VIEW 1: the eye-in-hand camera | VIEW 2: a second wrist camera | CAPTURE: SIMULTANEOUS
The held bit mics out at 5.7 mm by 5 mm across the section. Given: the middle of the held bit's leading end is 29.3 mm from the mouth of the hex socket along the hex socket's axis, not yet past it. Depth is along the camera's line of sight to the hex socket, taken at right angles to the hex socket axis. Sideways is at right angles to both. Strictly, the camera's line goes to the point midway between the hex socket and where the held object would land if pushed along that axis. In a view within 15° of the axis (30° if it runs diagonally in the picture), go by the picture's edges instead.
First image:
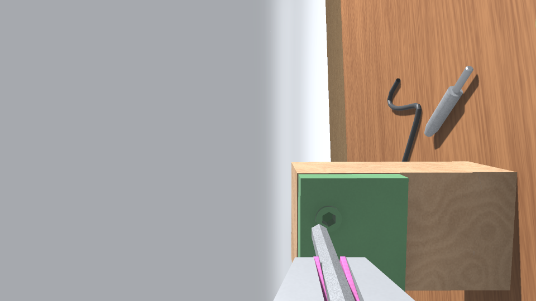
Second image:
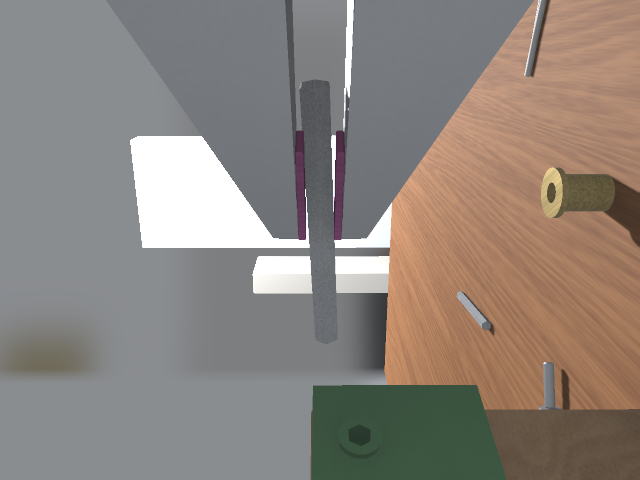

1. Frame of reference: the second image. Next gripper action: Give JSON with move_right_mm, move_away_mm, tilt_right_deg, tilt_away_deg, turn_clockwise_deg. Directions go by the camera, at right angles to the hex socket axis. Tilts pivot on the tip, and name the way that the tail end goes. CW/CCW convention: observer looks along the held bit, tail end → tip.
{"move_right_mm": 8.7, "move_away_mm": -3.7, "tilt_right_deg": 2, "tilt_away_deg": 0, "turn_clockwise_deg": 0}
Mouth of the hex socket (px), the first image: [328, 219]
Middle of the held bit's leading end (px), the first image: [318, 231]
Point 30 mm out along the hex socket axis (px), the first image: [344, 244]
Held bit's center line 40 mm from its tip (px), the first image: [336, 287]
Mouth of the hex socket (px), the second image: [359, 435]
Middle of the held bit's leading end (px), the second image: [326, 336]
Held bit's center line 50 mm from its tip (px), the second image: [316, 123]
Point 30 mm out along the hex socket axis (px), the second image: [365, 348]
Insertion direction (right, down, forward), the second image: [0.00, 0.83, 0.56]
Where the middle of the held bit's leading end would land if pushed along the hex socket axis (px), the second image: [325, 420]
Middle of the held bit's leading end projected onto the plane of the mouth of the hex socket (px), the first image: [308, 209]
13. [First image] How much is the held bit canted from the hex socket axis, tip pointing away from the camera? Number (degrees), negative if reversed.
1.2
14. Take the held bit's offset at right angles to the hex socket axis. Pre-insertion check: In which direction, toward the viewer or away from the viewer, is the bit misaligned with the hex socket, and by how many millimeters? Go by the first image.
Toward the viewer, 8 mm
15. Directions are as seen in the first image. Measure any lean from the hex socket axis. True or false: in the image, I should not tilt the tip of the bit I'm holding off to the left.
False
